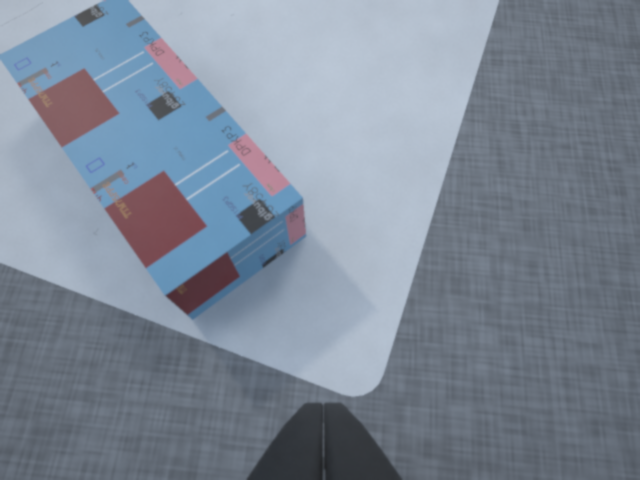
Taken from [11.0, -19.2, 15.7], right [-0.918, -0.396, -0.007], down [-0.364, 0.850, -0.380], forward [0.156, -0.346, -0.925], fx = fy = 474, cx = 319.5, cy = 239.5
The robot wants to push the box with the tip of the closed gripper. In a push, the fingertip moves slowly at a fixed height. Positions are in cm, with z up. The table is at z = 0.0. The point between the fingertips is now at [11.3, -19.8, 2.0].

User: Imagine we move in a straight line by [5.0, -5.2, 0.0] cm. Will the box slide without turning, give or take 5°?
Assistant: No
